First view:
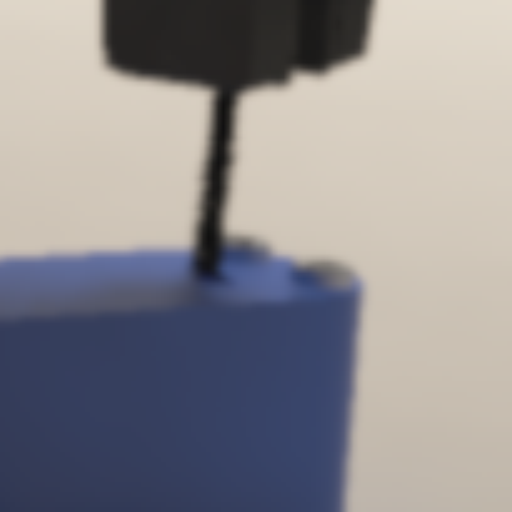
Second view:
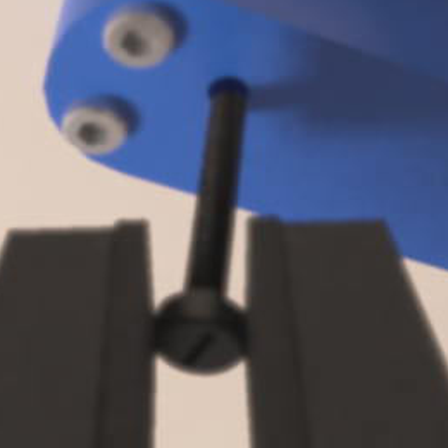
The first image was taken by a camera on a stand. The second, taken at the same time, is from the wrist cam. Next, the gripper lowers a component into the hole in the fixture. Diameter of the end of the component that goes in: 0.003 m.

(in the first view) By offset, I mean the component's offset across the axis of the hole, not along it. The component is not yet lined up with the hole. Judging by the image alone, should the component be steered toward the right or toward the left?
Toward the right
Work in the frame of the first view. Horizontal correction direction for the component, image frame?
right
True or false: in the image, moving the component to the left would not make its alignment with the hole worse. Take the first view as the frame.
False
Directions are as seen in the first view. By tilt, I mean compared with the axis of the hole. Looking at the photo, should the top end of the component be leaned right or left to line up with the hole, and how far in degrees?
Left, 2°
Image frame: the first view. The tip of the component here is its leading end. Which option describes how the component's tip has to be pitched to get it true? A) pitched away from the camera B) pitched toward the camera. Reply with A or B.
A
